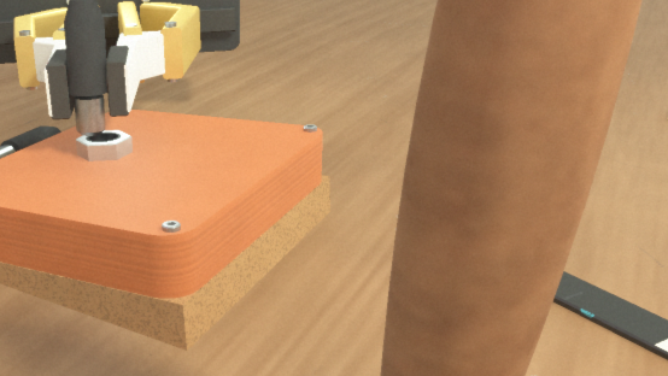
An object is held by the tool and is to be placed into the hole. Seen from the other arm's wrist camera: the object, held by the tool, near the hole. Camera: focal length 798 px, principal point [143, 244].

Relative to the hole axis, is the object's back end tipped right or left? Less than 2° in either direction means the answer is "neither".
neither
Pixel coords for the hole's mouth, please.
[103, 137]
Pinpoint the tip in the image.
[91, 133]
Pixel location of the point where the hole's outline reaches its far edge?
[103, 133]
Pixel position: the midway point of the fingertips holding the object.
[87, 91]
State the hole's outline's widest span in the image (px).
30
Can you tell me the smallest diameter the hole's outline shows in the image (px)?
8
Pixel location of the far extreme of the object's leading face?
[91, 131]
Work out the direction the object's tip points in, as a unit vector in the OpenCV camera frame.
[0.04, 0.93, 0.37]
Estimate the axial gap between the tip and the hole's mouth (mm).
2.0
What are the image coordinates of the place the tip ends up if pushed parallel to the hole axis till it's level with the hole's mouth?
[91, 139]
